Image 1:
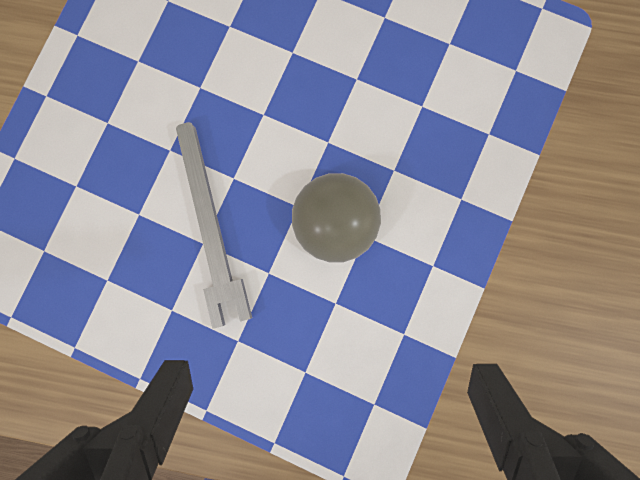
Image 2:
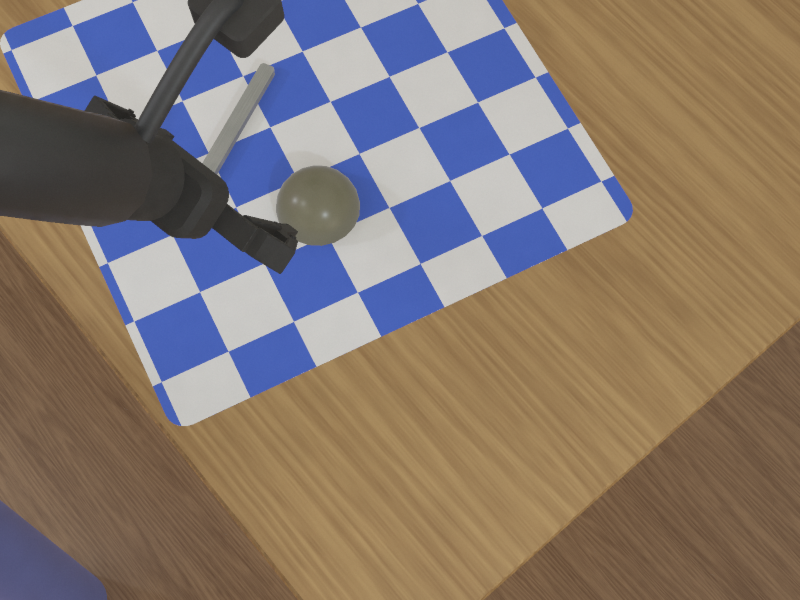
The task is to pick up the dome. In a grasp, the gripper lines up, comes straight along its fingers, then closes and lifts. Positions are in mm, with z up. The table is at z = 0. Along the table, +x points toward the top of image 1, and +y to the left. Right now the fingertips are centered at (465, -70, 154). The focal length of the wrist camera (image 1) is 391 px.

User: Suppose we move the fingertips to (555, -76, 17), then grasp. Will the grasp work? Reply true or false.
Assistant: true

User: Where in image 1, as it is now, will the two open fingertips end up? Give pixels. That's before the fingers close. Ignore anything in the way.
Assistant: (265, 207) and (410, 207)

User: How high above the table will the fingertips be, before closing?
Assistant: 17 mm

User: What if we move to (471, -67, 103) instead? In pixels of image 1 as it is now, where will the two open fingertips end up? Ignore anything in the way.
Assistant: (220, 337) and (429, 339)

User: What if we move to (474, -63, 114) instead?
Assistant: (206, 336) and (427, 338)

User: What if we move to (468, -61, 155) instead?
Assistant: (168, 367) and (447, 370)

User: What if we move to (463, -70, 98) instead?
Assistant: (227, 350) and (432, 352)

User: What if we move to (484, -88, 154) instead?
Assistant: (236, 327) and (513, 330)

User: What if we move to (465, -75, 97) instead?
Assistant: (237, 347) and (441, 349)

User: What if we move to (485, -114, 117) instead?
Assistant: (307, 314) and (532, 316)
